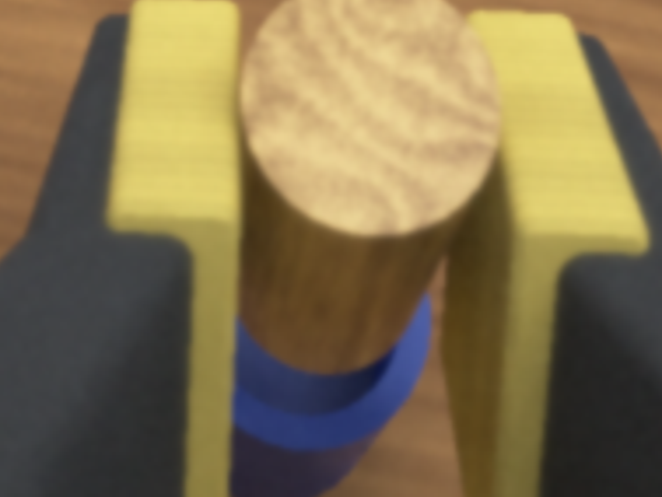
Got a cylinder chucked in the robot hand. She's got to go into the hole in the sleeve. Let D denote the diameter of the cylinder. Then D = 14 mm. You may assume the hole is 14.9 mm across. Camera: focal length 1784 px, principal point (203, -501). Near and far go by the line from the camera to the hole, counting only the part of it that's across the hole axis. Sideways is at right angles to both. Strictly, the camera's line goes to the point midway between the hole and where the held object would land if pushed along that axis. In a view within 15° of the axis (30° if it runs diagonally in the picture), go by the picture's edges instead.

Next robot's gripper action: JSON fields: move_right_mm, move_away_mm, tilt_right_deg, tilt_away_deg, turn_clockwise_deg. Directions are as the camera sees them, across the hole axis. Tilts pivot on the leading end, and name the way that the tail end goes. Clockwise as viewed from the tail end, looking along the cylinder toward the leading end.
{"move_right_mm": 0.0, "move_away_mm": 0.0, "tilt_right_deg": 2, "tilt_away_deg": 3, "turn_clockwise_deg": 0}
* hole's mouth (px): (304, 307)
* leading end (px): (323, 265)
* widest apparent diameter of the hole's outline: 210 px
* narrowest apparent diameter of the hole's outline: 192 px
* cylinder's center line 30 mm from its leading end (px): (359, 139)
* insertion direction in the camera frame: [-0.07, 0.61, 0.79]
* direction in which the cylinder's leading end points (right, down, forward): [-0.01, 0.59, 0.81]
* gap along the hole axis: 11.8 mm
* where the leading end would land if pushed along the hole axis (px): (304, 307)
